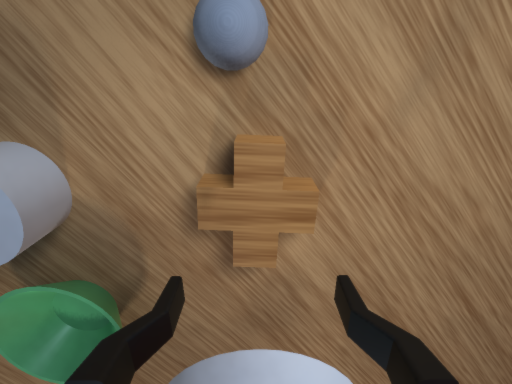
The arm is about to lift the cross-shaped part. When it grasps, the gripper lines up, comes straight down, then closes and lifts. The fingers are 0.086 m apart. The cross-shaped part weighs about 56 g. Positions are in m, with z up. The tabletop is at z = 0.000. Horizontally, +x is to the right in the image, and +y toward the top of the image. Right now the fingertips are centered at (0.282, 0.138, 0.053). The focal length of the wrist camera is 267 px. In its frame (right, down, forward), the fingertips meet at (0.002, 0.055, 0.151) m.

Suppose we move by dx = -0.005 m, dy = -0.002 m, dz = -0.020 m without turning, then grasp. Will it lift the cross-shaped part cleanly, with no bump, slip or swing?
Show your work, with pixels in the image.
Open fingertips: (183, 269) and (318, 268)
Their height above the table: 0.033 m
Way in: clear.
Between the pads: nothing. They close 0.008 m short of it.
Answer: No

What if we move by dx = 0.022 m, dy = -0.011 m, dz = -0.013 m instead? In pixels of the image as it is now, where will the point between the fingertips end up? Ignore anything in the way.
(293, 288)
